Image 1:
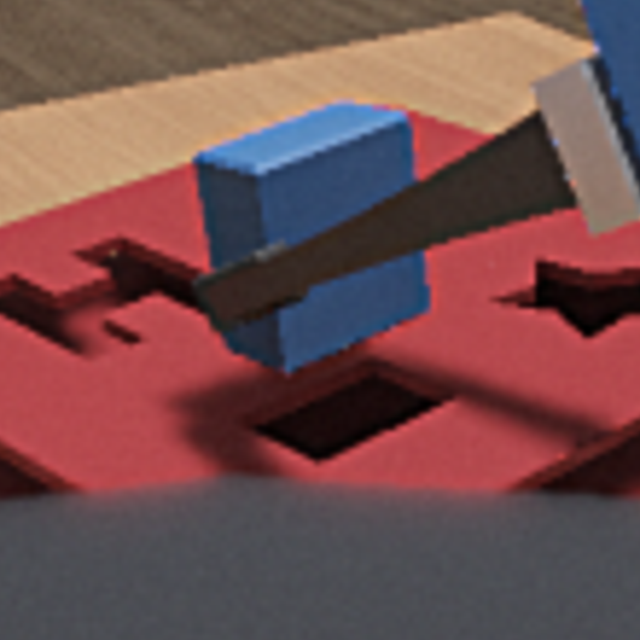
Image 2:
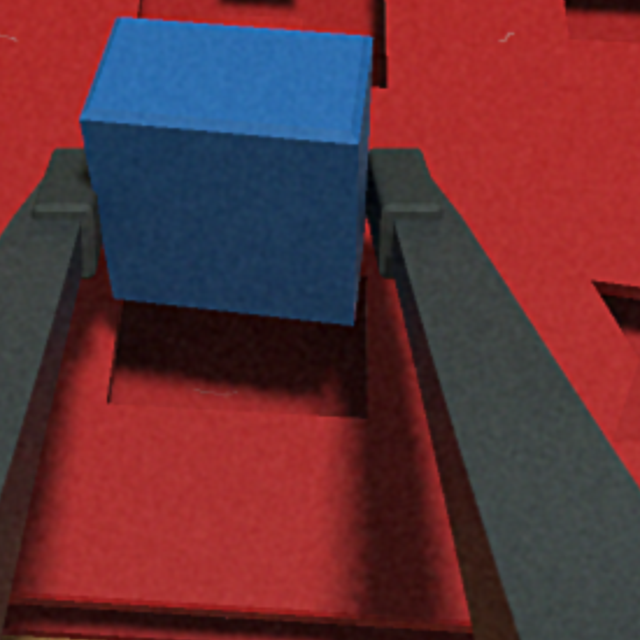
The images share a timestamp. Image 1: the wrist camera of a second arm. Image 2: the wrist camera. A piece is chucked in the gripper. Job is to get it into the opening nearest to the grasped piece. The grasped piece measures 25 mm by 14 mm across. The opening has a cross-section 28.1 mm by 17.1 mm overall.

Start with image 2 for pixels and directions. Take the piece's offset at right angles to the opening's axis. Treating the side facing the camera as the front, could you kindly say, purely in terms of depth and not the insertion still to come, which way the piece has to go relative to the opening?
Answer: Toward the front
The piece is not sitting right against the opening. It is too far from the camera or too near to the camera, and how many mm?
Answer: Too far from the camera, by 4.0 mm.
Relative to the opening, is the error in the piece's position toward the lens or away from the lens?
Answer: Away from the lens
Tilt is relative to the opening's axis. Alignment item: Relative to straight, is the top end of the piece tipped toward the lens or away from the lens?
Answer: The top end is tipped 8° away from the lens.
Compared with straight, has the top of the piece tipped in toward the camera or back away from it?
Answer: It has tipped 8 degrees back away from the camera.
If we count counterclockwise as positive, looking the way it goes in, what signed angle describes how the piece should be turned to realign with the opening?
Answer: 6°
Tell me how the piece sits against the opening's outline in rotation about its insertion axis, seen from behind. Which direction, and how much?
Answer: Clockwise, 6 degrees
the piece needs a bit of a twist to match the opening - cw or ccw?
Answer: ccw
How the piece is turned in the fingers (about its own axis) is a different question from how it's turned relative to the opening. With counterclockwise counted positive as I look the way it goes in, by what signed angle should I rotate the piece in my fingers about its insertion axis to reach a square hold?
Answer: 10°
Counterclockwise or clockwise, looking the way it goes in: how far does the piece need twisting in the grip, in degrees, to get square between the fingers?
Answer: counterclockwise, 10 degrees
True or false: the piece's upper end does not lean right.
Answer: true
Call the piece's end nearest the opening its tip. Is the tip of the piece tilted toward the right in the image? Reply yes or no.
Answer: yes
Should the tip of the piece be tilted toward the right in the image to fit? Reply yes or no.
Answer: no
